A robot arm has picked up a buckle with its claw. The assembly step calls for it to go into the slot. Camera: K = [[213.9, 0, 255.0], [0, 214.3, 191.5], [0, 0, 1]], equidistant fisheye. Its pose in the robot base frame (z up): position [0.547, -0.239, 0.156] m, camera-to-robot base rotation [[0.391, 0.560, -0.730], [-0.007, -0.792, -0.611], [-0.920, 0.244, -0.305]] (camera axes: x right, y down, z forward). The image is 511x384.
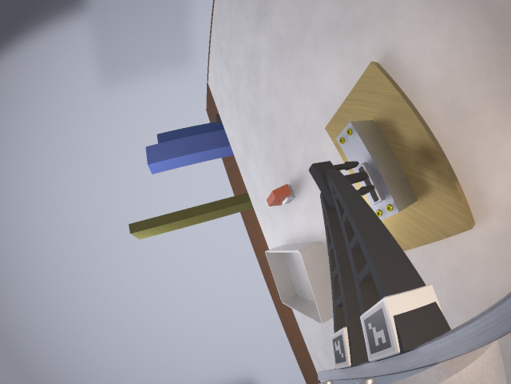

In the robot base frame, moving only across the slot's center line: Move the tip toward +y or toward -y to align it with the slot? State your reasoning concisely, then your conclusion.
Move toward the bottom of the picture ≈ 6.3 mm, along [0.72, -0.69, 0.00]
Move away from the viewer ≈ -0.8 mm, along [-0.69, -0.72, 0.00]
y: 6.3 × -0.69 + -0.8 × -0.72 = -3.8 mm
Final answer: -y

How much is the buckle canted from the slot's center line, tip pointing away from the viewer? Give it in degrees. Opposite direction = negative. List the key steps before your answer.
Tip at [364, 175]
30 mm back along its center line: [335, 183]
If it were straight, that would be at [333, 185]
The difference has a component of 3.3 px toward the viewer
At about 1.02 px/mm, that's 3.3 / 1.02 = 3.2 mm
Its tail end leans asin(3.2 / 30) = 6° that way, so its tip points away from the viewer
Final answer: 6

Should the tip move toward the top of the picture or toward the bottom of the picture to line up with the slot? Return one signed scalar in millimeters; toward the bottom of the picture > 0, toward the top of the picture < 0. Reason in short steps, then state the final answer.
Tip at [364, 175], slot at [368, 184]
Gap along the axis ≈ 0.5 mm
Pushed straight in, it lands at [365, 175]
Its miss has a component of 9.2 px toward the top of the picture
Scale that way ≈ 1.46 px/mm
Offset = 9.2 / 1.46 = 6.3 mm
Final answer: 6.3

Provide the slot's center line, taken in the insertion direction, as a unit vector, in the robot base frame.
[0.00, 0.00, -1.00]

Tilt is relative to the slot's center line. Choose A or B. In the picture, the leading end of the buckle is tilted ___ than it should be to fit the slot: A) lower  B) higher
A

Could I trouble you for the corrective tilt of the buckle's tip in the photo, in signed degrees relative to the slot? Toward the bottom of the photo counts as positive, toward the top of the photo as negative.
-2°

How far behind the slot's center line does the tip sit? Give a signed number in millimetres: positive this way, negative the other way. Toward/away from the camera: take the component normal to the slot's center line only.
0.8

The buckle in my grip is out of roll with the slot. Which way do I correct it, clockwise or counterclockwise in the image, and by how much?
Clockwise, by 8°.

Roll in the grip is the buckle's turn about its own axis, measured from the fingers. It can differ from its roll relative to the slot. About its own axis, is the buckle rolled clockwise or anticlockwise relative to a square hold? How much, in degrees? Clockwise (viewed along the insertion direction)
clockwise, 20 degrees

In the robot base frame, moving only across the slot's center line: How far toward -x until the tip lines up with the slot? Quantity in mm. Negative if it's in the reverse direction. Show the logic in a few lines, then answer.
Move toward the bottom of the picture ≈ 6.3 mm, along [0.72, -0.69, 0.00]
Move away from the viewer ≈ -0.8 mm, along [-0.69, -0.72, 0.00]
x: 6.3 × 0.72 + -0.8 × -0.69 = 5.1 mm
Final answer: -5.1

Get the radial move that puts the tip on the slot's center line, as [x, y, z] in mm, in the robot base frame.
[5.1, -3.8, 0.0]
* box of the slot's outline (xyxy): [357, 165, 379, 202]
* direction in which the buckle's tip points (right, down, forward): [0.90, -0.19, 0.40]
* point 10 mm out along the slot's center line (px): [359, 187]
